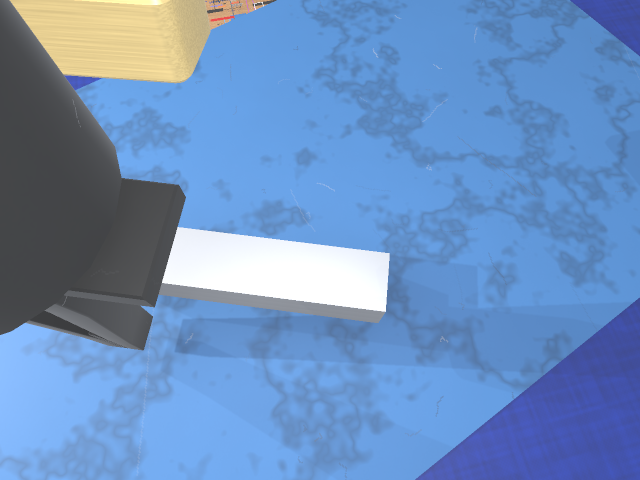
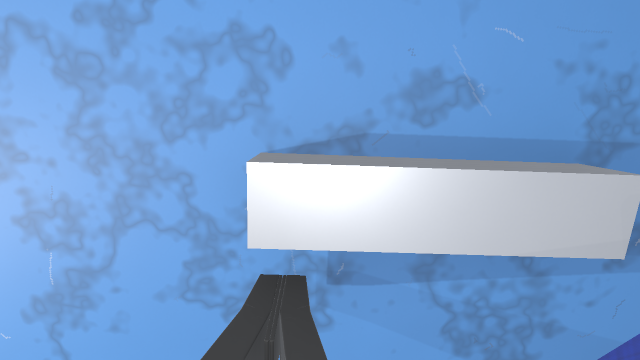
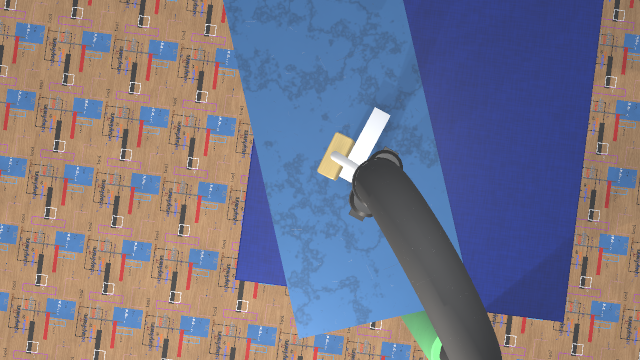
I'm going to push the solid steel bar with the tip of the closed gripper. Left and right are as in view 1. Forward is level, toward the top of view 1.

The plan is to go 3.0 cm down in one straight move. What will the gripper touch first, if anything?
The table
